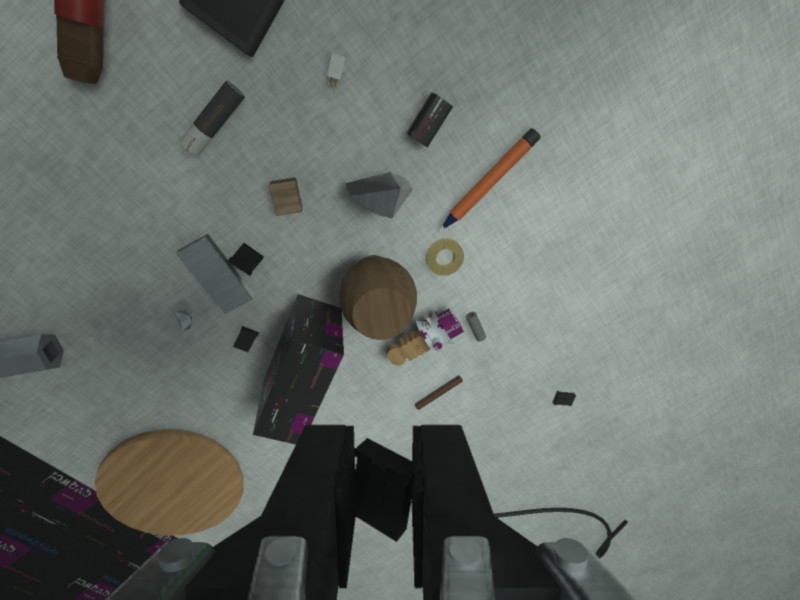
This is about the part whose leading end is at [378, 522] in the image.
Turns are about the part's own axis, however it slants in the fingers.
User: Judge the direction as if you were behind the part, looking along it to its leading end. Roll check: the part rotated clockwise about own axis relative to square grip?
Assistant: Yes
